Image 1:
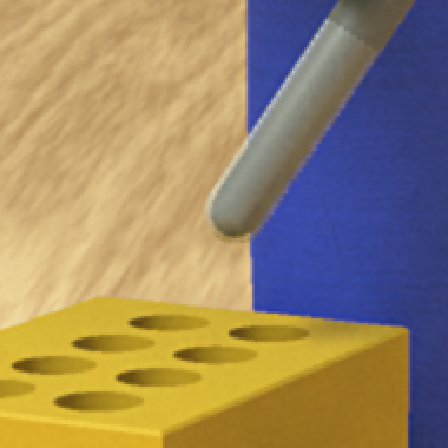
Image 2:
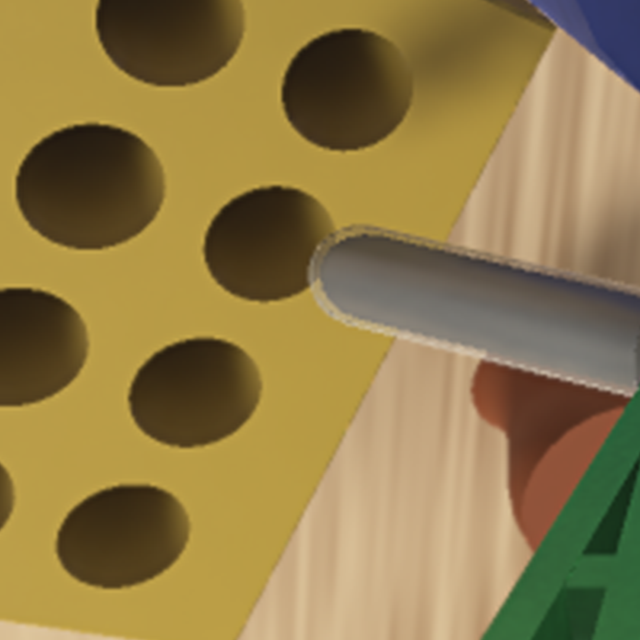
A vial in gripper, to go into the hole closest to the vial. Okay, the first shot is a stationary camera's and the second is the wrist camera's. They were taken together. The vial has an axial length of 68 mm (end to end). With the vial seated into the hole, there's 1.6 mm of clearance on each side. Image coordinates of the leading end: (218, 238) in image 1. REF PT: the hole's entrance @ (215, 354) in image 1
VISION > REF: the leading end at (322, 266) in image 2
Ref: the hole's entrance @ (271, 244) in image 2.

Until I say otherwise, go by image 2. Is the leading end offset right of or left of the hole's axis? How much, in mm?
Right, 1.3 mm
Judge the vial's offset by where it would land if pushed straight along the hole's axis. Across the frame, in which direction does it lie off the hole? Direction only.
right
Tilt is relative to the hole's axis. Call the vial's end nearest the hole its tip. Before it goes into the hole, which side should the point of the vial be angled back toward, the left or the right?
It should be angled back toward the right.
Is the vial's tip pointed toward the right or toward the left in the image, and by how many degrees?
Toward the left, 34°
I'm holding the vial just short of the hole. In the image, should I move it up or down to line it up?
down
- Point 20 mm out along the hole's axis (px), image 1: (215, 214)
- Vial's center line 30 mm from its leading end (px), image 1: (337, 60)
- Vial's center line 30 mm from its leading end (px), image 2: (620, 338)
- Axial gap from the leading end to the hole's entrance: 15.7 mm
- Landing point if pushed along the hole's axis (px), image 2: (272, 193)
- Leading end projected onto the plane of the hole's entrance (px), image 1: (218, 347)
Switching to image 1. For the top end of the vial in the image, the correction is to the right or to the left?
left
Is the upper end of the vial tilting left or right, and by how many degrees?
Right, 34 degrees
